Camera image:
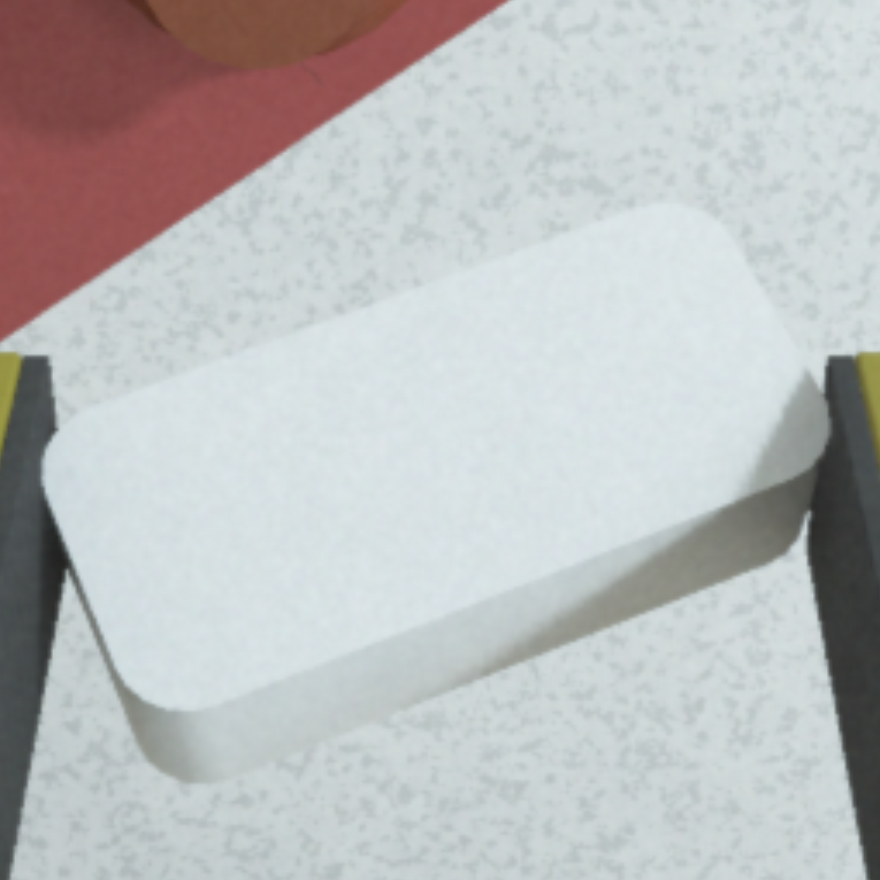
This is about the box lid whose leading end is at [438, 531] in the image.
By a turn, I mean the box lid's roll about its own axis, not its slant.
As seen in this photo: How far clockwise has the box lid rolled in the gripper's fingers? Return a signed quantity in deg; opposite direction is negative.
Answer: -23
